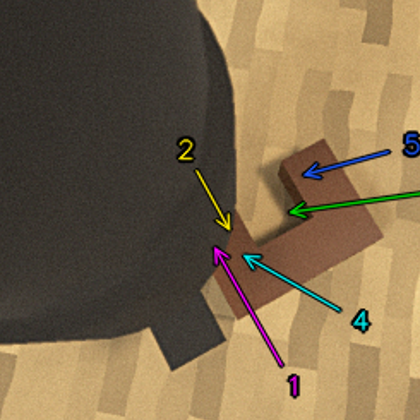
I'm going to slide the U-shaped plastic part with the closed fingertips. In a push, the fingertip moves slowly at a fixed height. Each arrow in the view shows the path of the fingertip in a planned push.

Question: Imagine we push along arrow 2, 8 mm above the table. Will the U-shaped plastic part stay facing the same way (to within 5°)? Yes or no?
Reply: No

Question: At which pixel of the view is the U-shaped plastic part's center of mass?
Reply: [283, 236]
